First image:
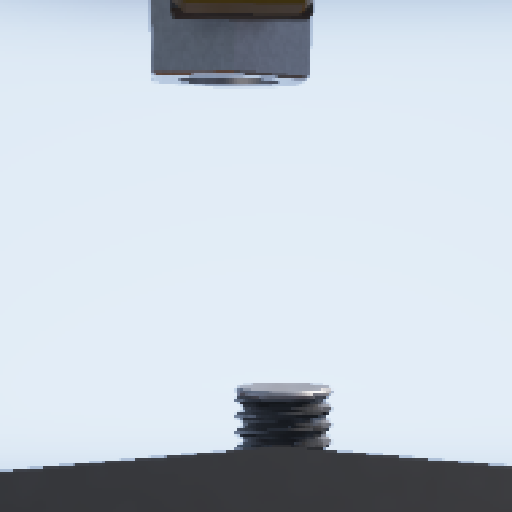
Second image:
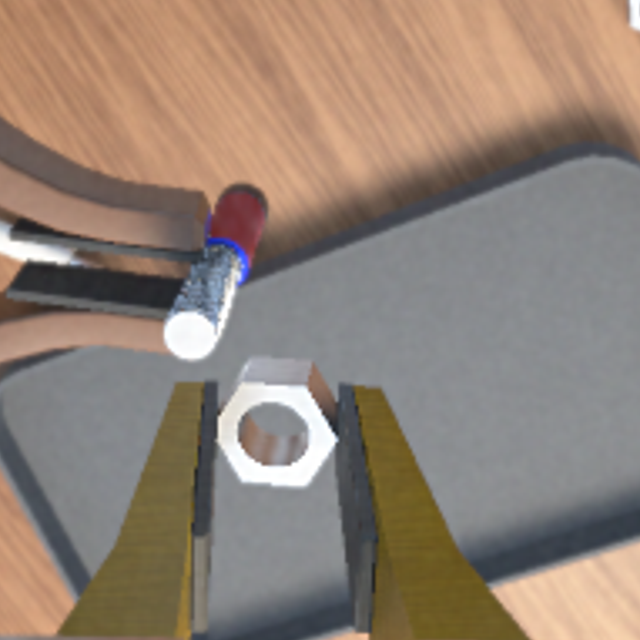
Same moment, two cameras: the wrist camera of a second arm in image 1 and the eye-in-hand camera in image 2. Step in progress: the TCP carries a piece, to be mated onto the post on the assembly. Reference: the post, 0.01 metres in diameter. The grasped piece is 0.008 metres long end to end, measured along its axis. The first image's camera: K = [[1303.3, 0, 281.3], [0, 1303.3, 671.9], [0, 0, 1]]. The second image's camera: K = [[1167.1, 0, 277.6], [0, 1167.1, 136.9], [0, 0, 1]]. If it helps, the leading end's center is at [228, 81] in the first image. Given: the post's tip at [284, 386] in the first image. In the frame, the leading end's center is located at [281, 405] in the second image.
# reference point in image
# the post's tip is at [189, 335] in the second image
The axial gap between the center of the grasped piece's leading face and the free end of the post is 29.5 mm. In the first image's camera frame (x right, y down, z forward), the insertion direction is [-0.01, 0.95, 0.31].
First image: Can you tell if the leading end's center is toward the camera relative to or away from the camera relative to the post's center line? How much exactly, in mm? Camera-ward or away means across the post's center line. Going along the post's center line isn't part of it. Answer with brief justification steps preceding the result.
The first image: leading end at [228, 81], post at [284, 386]
The second image: leading end at [281, 405], post at [189, 335]
Let g be the gap along the axis, d the offset away from the first image's camera, and s the offset to the right in the first image
s ≈ -5.6 mm
In the first image it looks 31.3 mm out along the axis: 0.99 g + 0.1 d = 31.3
In the second image it looks 16.9 mm across the axis (right is positive): 0.96 d + 0.28 s = 16.9
Solving: g = 29.7 mm, d = 19.2 mm
Final answer: away, 19.2 mm
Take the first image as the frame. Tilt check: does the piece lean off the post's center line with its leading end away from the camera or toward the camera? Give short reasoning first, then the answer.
If it were straight, the piece would be seen about 96° from end-on
It's seen about 94° from end-on
Its rear end leans 96 - 94 = 2° toward the camera, so its leading end points away from the camera
Final answer: away
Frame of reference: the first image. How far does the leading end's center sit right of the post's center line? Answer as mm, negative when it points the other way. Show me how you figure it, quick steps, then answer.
Leading end at [228, 81], post at [284, 386]
Gap along the axis ≈ 29.5 mm
Pushed straight on, it lands at [230, 368]
Its miss has a component of 53.7 px left
Scale that way ≈ 9.53 px/mm
Offset = 53.7 / 9.53 = 5.6 mm
Final answer: -5.6
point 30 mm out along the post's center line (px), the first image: [286, 50]
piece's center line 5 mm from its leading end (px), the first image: [228, 28]
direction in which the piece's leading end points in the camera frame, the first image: [-0.02, 0.94, 0.34]
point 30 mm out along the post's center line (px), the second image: [153, 422]
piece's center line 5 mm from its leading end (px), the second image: [277, 422]
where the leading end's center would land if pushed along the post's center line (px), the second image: [300, 321]
